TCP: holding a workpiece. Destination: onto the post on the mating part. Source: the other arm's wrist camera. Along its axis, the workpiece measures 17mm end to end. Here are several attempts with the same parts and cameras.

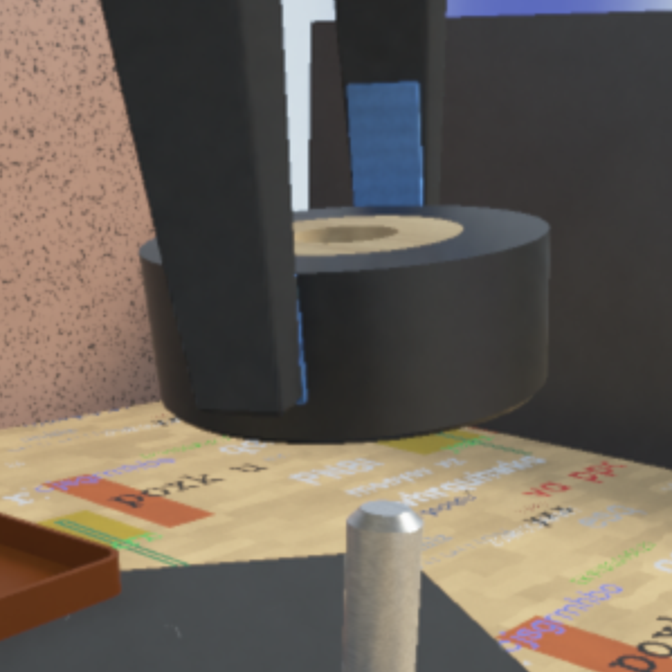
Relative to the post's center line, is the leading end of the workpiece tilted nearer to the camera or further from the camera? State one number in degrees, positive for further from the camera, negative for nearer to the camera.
5
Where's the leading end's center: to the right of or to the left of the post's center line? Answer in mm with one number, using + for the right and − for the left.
-4
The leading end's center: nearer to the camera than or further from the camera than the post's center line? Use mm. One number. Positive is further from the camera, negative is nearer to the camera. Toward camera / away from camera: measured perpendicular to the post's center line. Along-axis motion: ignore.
2

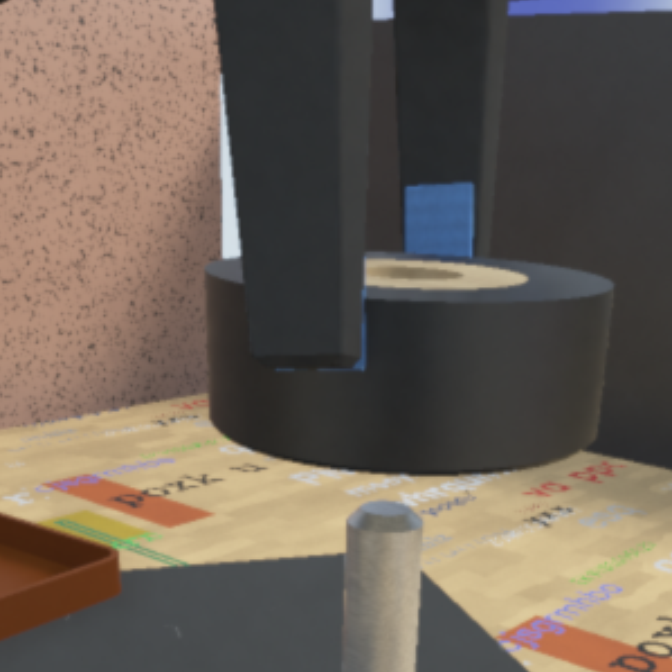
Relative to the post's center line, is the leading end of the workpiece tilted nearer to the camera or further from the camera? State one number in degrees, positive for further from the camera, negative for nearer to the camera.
1
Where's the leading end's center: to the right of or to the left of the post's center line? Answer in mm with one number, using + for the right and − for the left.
2
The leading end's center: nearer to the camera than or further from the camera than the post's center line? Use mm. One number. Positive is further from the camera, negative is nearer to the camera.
0

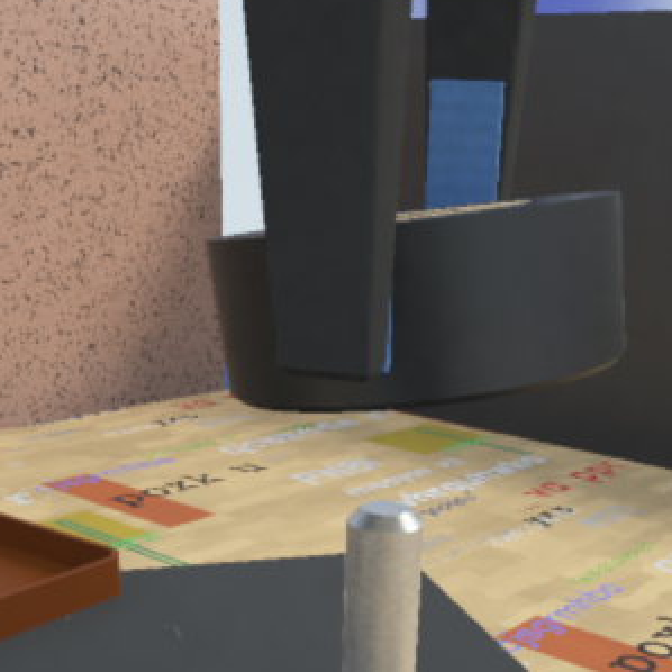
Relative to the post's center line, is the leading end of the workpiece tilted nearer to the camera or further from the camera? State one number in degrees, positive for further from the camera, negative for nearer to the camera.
-2
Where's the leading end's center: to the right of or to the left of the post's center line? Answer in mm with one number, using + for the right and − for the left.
4
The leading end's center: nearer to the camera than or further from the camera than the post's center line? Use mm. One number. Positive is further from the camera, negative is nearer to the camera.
0

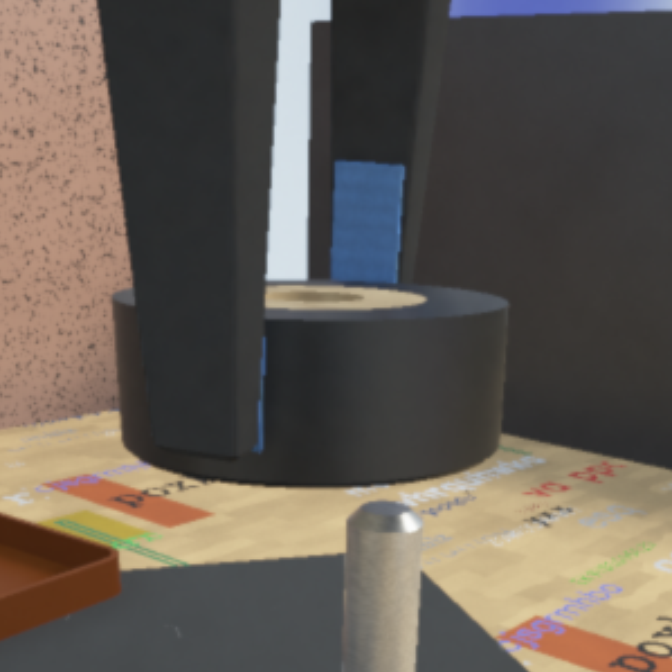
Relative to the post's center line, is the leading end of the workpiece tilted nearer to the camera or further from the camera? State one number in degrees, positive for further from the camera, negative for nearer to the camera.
-1
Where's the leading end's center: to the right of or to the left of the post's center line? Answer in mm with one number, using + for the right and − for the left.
-9
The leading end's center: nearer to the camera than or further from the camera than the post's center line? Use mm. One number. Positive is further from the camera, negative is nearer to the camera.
3

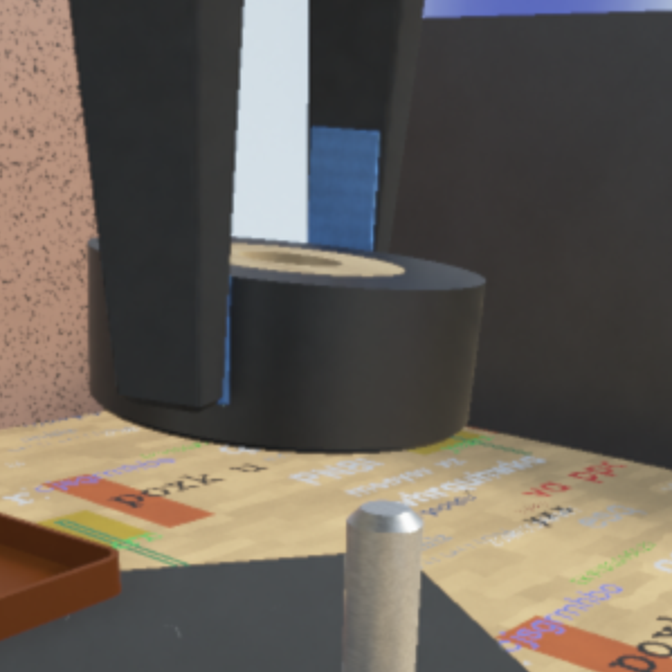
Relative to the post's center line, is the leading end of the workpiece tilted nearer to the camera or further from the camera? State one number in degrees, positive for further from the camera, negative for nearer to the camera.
0
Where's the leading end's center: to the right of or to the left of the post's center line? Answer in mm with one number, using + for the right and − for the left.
-13
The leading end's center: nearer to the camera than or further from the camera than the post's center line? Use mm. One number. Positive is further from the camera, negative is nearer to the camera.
5

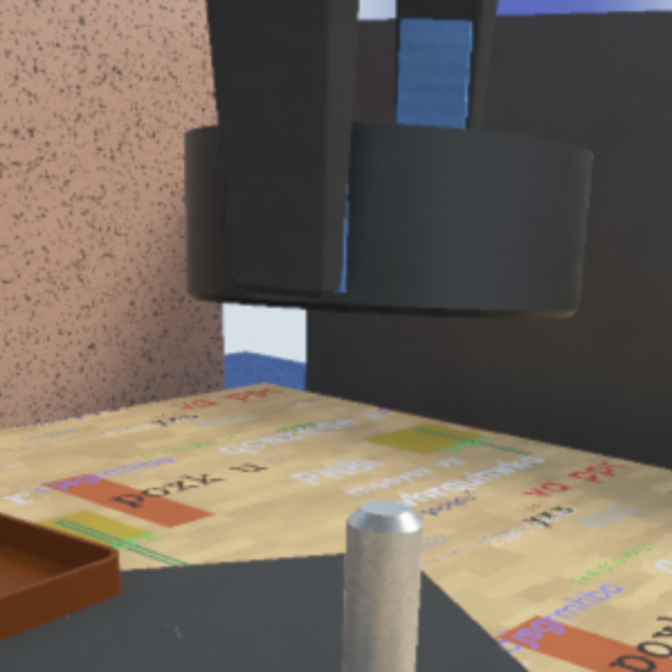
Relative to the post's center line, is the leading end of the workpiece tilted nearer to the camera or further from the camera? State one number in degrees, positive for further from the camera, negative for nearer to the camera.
-5
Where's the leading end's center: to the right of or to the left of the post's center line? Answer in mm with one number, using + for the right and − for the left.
-1
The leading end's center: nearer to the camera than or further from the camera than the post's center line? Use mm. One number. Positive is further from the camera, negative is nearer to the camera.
4

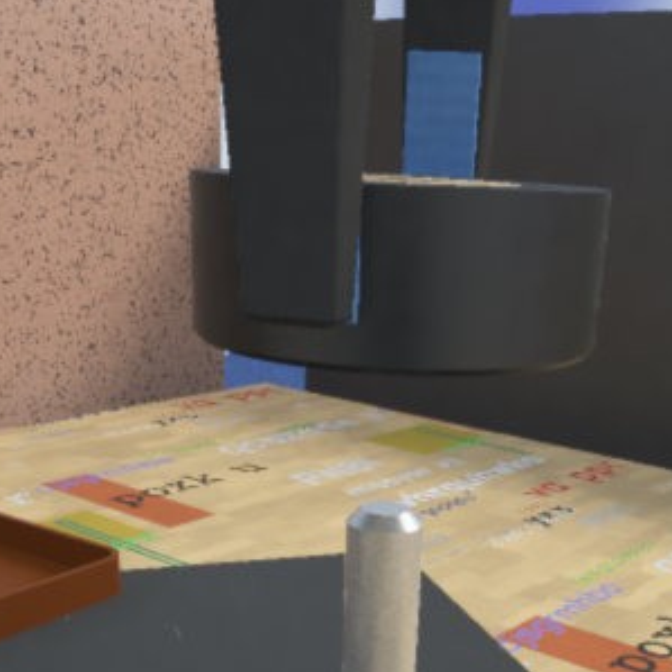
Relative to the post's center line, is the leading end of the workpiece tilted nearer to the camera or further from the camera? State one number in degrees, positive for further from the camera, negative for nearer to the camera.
0
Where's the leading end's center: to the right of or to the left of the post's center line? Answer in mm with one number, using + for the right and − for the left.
0
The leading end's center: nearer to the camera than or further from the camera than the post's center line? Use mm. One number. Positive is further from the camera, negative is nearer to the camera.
0
